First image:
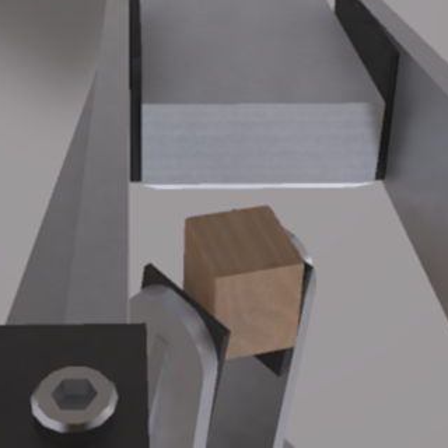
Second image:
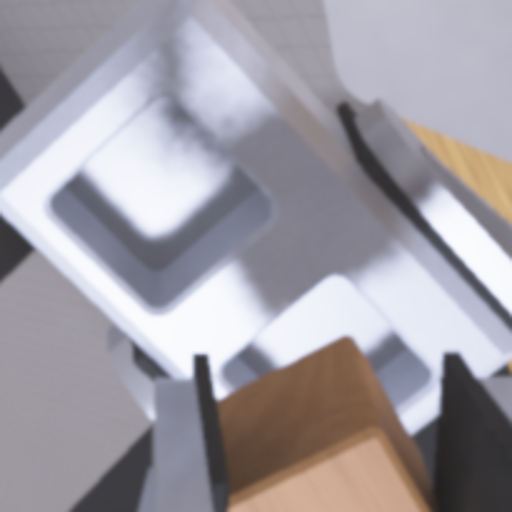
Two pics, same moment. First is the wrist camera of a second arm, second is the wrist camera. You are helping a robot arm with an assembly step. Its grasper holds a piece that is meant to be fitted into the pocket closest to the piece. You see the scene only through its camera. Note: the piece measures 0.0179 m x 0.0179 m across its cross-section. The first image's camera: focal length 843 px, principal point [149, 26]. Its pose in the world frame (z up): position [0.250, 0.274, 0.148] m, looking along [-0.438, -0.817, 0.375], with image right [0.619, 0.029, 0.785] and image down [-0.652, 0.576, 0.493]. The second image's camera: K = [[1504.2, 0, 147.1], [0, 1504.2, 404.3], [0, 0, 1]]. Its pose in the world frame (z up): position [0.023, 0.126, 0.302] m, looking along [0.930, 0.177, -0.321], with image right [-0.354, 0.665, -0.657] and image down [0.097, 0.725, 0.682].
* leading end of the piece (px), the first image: [242, 236]
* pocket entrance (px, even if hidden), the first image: [260, 144]
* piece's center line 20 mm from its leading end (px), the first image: [237, 319]
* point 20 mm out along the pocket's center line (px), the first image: [254, 241]
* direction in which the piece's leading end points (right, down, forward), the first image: [0.00, -0.91, -0.41]
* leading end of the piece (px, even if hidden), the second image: [312, 431]
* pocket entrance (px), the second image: [327, 376]
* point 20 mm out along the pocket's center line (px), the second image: [348, 458]
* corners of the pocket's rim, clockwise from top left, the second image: [215, 373], [338, 272], [439, 379], [317, 473]
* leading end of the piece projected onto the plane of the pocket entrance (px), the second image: [290, 329]
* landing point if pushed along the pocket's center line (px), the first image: [249, 119]

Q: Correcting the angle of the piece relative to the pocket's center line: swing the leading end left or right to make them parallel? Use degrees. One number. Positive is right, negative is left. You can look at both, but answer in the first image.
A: 0

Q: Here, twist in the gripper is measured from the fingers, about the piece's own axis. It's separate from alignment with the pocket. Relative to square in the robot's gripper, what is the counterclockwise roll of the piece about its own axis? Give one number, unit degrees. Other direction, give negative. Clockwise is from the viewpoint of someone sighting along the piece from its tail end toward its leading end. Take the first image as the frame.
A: 30

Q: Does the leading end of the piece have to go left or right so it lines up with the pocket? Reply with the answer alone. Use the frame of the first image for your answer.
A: right

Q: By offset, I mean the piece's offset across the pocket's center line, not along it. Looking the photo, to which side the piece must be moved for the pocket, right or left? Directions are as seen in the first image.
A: Right

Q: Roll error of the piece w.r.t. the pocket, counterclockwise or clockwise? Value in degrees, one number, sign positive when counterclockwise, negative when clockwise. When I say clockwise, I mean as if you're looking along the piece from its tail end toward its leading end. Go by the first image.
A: -13

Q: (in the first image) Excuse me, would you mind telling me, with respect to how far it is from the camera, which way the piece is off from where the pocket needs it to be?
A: Too far from the camera

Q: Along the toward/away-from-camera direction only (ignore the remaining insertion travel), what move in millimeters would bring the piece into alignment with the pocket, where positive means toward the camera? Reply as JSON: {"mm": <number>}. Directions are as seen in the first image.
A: {"mm": 7.8}

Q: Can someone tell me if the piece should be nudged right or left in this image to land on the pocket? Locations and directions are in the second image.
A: It should be nudged right.

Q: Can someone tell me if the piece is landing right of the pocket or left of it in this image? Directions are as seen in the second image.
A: It's landing left of it.
